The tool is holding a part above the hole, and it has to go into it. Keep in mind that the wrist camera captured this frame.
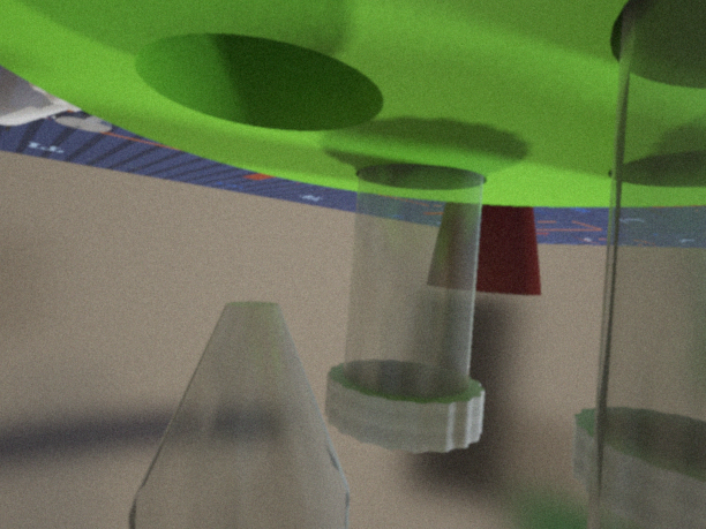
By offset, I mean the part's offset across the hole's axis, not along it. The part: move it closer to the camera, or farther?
Closer
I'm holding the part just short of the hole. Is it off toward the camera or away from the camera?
It's off away from the camera.
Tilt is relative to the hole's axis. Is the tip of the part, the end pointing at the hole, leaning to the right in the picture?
No
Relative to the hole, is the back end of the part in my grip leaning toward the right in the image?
Yes
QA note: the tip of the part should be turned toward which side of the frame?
Right
